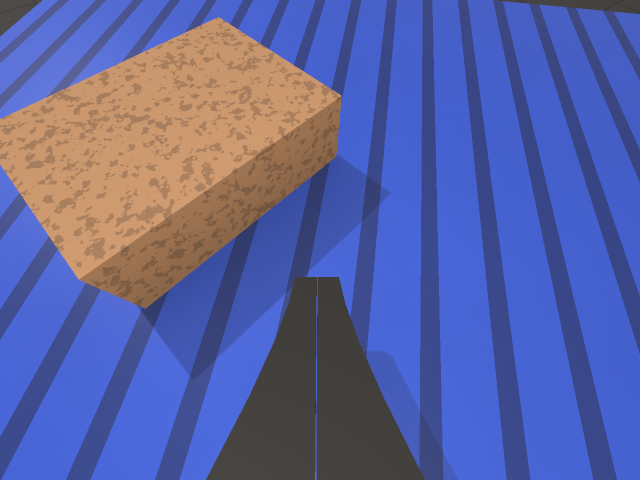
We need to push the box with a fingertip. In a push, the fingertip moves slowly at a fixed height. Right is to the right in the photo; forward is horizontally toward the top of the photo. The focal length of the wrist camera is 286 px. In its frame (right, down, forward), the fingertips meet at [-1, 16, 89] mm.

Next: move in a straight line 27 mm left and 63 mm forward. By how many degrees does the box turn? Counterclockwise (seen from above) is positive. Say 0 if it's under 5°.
17
